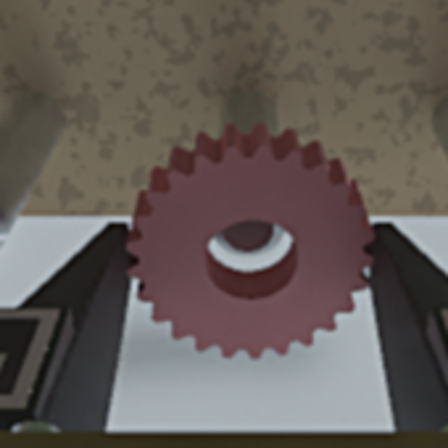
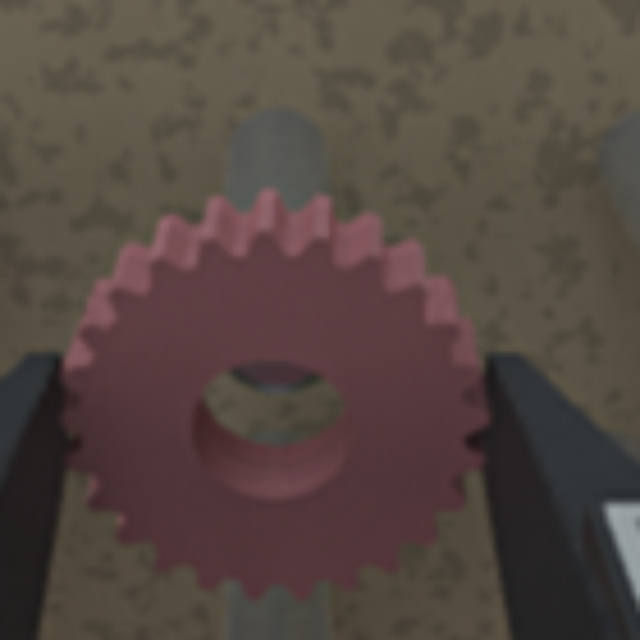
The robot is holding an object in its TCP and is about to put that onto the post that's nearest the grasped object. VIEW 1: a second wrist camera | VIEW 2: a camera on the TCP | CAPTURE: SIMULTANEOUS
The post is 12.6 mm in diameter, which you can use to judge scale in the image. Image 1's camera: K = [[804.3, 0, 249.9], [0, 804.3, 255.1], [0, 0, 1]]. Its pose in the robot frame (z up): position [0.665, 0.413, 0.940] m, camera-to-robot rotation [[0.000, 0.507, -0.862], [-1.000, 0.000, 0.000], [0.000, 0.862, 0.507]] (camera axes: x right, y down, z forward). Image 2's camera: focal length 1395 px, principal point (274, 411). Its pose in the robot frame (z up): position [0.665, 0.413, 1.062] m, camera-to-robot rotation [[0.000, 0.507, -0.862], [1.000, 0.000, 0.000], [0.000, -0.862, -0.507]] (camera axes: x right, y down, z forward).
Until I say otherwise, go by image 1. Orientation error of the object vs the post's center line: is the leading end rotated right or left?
Left
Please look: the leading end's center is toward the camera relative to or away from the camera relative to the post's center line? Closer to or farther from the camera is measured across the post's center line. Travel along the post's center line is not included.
Toward
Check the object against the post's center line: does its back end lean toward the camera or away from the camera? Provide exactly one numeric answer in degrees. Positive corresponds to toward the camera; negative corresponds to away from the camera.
0
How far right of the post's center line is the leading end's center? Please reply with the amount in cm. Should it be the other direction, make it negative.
+0.02
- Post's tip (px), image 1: (247, 229)
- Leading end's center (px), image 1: (249, 232)
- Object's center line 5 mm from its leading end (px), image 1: (250, 248)
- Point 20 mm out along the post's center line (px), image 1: (247, 298)
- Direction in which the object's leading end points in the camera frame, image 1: [-0.04, -0.51, 0.86]
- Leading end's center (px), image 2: (275, 381)
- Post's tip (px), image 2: (278, 345)
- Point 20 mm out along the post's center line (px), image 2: (279, 461)
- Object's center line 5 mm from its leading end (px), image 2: (273, 408)
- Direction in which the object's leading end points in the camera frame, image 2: [0.04, -0.51, 0.86]
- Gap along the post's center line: 0.38 cm
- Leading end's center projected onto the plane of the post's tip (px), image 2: (275, 360)
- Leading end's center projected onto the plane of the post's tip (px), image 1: (249, 221)
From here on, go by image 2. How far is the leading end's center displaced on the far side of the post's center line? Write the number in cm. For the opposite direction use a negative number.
+0.16
